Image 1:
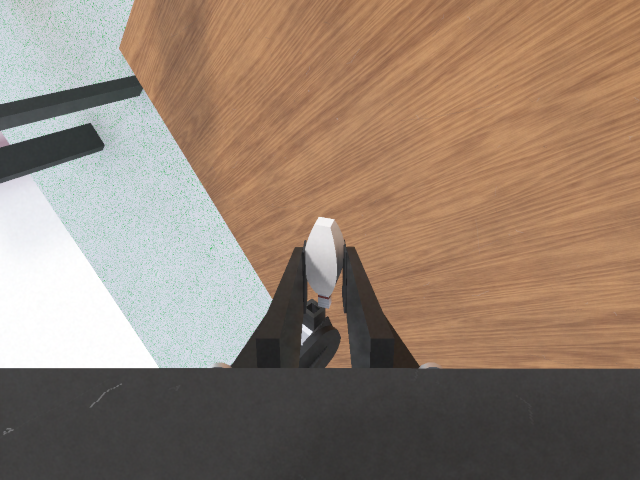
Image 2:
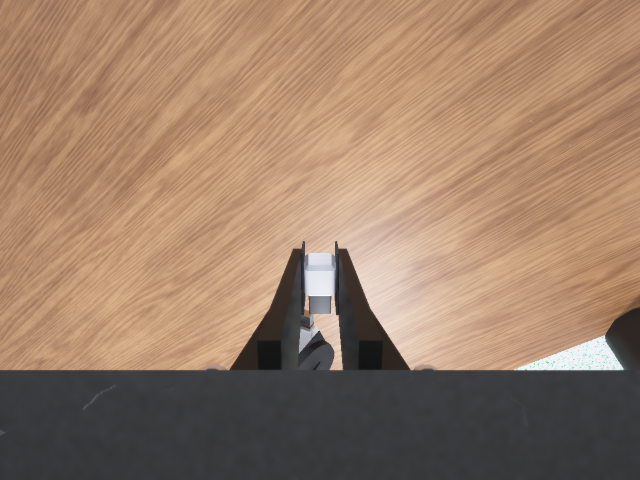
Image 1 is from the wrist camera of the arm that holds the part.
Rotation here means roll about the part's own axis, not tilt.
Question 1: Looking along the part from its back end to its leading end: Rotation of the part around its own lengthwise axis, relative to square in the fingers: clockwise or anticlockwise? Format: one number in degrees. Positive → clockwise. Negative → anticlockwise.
18

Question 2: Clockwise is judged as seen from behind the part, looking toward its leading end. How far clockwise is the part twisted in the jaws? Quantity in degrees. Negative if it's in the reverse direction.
18

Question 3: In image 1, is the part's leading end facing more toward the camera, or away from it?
away
